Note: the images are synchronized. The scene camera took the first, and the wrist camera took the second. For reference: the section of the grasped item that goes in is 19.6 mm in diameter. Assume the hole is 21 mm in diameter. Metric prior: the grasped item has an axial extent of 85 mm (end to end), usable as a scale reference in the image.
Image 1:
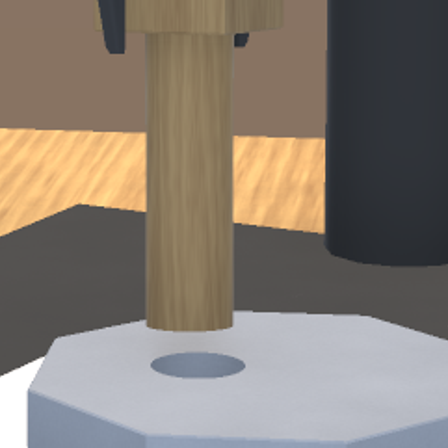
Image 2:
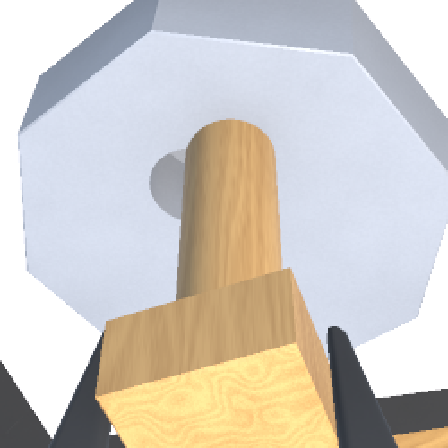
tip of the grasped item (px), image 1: [189, 325]
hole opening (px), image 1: [198, 365]
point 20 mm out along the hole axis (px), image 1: [198, 277]
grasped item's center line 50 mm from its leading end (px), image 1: [189, 102]
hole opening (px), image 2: [194, 186]
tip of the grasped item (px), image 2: [230, 160]
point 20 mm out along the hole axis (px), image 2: [185, 243]
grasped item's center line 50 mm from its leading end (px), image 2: [229, 303]
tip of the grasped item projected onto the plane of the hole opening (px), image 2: [232, 146]
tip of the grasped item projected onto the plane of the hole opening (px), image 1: [189, 347]
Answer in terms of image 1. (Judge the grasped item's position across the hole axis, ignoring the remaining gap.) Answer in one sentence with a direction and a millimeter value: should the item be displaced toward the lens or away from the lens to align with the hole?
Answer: It should be displaced 14 mm toward the lens.
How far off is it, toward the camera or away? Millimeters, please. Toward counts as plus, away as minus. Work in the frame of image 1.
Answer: -14 mm
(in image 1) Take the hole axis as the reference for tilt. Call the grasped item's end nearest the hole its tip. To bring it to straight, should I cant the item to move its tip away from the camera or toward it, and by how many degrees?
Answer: Tip away from the camera, 6.7°
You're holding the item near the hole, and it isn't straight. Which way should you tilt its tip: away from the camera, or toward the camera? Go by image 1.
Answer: away
